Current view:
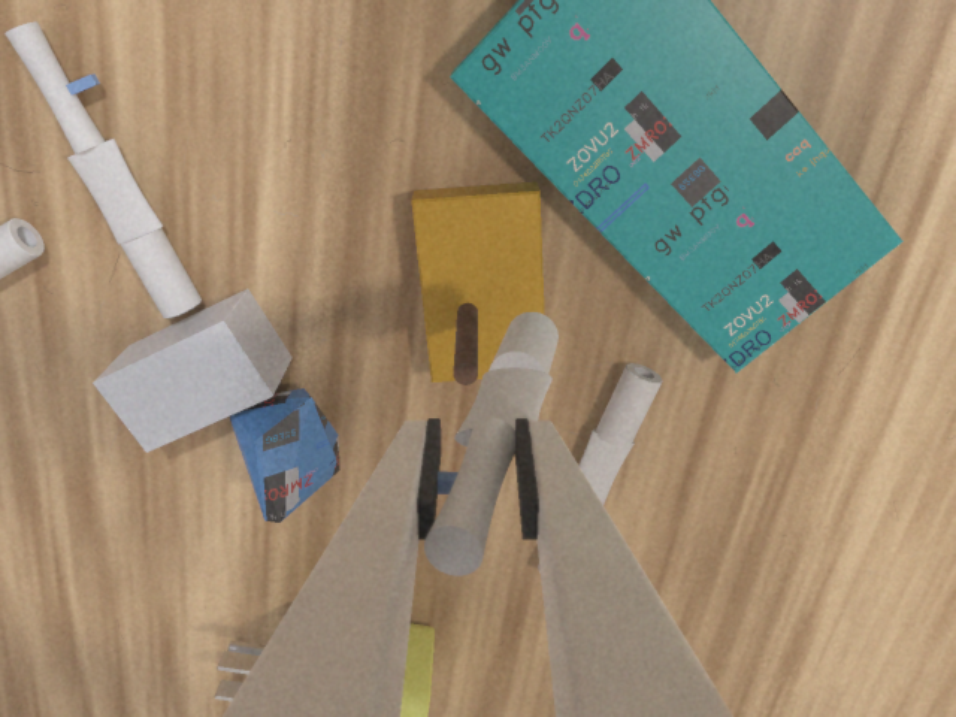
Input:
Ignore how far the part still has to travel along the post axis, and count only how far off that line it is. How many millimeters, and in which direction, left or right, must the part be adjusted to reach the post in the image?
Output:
15.1 mm, left
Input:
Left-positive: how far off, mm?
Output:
-15.1 mm
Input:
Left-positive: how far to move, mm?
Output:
15.1 mm
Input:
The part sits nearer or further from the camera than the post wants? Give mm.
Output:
Nearer, 8.8 mm.
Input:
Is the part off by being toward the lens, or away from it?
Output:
Toward the lens, 8.8 mm.
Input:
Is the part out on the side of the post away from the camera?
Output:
No
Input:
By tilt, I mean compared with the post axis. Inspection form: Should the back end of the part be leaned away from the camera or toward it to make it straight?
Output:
The back end should be leaned 2° away from the camera.
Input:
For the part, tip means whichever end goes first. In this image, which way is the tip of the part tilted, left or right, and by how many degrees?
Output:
Right, 11 degrees
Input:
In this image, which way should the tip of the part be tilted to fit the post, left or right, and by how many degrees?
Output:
Left, 11 degrees
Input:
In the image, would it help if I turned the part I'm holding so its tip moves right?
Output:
No
